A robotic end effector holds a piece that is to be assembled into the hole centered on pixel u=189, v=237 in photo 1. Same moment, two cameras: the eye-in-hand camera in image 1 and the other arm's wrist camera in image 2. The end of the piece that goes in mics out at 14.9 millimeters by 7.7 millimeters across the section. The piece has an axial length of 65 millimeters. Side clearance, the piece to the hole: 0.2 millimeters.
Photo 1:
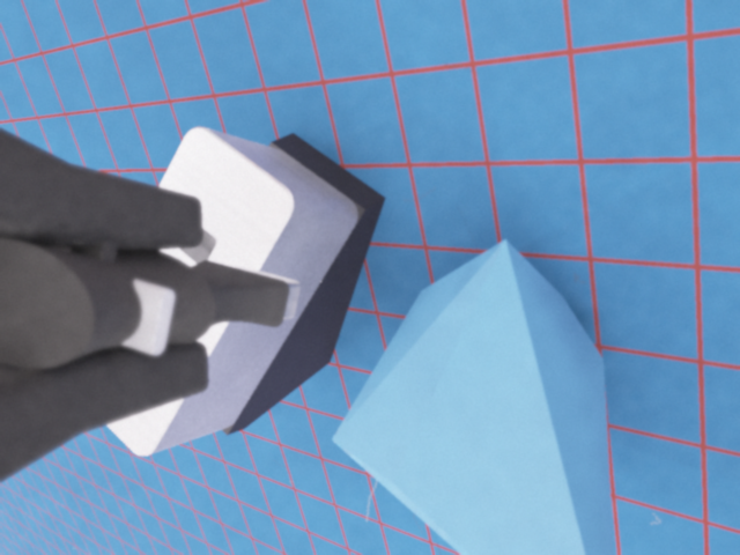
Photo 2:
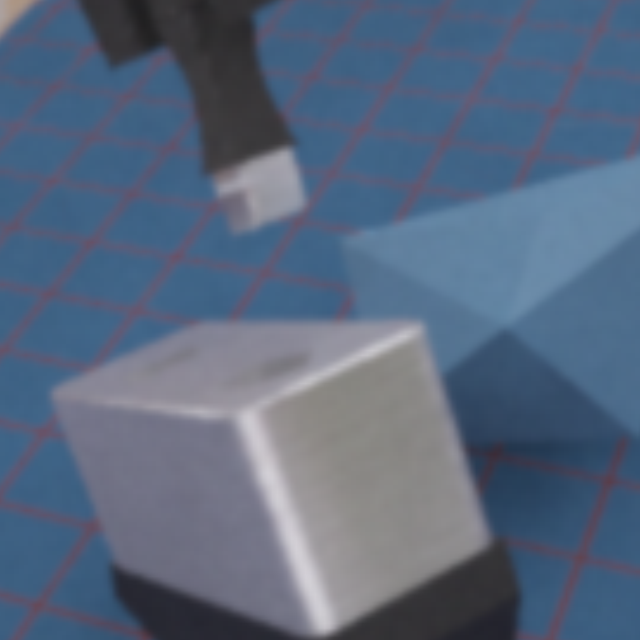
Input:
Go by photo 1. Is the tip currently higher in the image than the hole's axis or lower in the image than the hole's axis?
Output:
lower
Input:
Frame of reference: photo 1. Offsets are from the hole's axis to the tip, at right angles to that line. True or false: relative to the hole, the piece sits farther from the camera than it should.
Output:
False
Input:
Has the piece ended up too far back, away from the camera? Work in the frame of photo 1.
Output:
No
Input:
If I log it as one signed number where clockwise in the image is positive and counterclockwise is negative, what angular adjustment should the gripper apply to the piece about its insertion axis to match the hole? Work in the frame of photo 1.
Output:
21°
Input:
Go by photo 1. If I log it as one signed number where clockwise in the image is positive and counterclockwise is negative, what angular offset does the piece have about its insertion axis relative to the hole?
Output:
-21°
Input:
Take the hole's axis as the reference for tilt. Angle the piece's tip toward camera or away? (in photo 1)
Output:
toward
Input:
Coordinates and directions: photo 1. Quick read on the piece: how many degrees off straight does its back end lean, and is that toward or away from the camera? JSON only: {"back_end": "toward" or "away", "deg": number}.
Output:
{"back_end": "toward", "deg": 4}
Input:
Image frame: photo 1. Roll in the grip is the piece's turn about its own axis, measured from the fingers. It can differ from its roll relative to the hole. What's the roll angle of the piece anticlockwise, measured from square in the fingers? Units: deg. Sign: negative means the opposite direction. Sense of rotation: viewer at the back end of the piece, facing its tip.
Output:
-16
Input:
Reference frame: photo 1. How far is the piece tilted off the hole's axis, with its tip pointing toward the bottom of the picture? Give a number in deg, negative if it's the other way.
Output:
1
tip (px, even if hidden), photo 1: (267, 291)
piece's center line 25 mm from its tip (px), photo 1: (199, 294)
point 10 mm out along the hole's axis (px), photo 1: (161, 235)
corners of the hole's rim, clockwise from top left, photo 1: (175, 205), (218, 240), (203, 269), (160, 233)
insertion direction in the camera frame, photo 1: [0.40, -0.03, 0.91]
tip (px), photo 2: (270, 220)
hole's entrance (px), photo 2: (163, 364)
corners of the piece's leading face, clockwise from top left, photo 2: (231, 234), (279, 215), (308, 206), (260, 225)
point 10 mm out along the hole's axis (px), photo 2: (143, 311)
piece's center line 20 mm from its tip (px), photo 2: (236, 113)
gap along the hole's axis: 14.8 mm
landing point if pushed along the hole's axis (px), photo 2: (295, 296)
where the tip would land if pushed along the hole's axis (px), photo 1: (302, 290)
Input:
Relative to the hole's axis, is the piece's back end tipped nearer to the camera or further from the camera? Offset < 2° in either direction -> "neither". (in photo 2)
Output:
further
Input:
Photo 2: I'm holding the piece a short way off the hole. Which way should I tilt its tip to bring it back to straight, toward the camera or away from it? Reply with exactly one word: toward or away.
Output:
away
